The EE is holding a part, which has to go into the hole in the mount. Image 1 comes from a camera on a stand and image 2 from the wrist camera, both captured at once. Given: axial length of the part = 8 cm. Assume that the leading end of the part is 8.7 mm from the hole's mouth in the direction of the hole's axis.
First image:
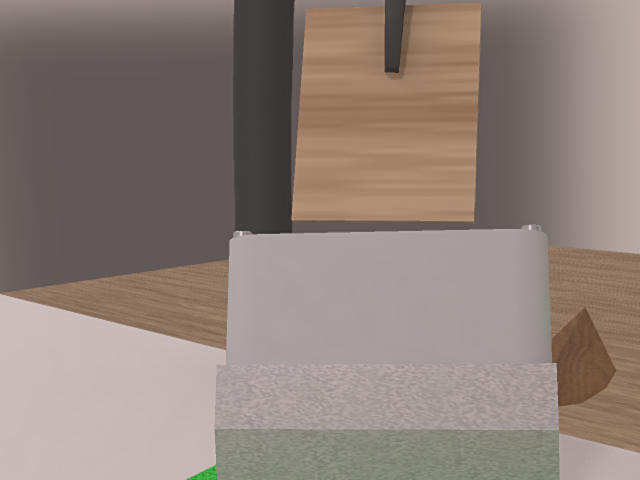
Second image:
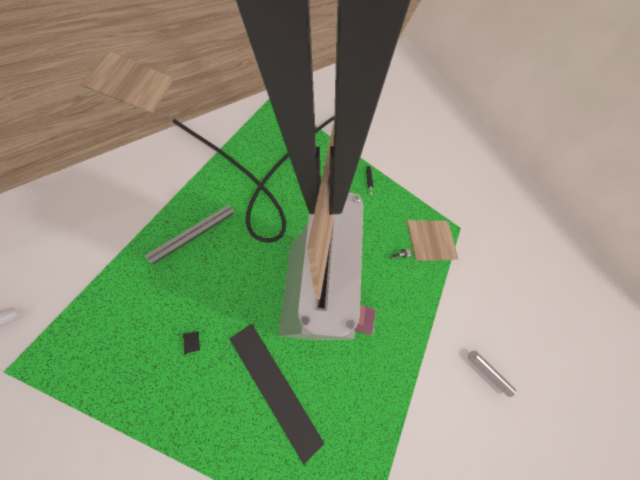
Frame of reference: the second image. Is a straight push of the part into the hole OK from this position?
No. Swing the part's rear end 3 deg towards the camera, pivoting on its leading end. Twist it 5 deg counterclockwise, as seen from its rear end. Shift the part 2.8 mm towards the camera. Then slide it straight in.
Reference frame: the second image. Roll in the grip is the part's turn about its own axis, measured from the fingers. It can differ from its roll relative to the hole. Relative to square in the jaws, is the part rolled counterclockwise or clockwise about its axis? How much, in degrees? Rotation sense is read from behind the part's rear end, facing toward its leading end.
10 deg clockwise
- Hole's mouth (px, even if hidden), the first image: (373, 246)
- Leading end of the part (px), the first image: (381, 222)
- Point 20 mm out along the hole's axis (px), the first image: (373, 191)
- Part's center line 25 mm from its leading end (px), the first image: (385, 153)
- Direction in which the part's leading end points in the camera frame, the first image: [-0.06, 0.97, -0.22]
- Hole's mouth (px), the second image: (325, 261)
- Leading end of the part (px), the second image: (325, 253)
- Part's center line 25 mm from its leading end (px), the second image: (325, 237)
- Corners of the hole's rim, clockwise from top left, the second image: (325, 219), (331, 220), (324, 308), (317, 307)
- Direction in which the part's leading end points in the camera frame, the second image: [0.02, 0.42, 0.91]
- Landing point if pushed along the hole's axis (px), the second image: (325, 257)
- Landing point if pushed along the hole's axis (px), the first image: (381, 246)
